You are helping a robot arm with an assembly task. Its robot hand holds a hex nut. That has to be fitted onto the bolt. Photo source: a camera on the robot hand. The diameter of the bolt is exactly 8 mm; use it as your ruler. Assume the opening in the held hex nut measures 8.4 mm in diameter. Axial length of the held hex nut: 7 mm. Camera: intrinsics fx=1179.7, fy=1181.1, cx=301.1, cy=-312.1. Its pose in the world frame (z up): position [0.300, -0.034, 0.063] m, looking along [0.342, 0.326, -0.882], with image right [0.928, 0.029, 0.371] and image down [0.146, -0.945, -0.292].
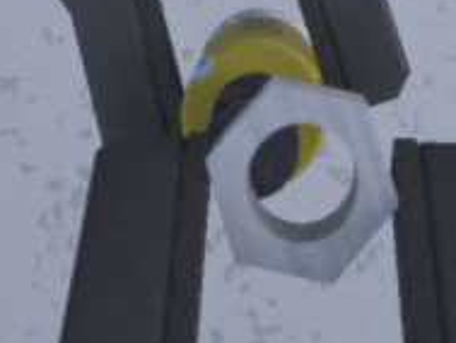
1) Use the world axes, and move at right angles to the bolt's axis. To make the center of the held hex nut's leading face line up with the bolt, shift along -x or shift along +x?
-x

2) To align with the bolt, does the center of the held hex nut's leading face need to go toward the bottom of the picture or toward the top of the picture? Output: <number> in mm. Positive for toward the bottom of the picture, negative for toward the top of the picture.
-1.1

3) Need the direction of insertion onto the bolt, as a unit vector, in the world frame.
[0.34, 0.15, -0.93]

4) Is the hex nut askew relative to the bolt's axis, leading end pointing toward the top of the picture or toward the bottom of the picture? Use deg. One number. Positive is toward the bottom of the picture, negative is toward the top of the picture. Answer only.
2

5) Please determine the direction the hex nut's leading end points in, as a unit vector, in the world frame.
[0.36, 0.11, -0.93]

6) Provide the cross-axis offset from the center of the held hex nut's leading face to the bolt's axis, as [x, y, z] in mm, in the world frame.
[-3.9, 1.0, -1.3]
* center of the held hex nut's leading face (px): (301, 166)
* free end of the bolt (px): (250, 151)
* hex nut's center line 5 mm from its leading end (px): (301, 178)
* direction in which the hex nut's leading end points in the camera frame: [-0.01, 0.22, 0.97]
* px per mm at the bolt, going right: 12.4

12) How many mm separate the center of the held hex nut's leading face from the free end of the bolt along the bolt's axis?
Can't tell exactly from nearly end-on: probably 0 to 9 mm. A side view would settle it.
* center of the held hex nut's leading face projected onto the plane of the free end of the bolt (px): (301, 165)
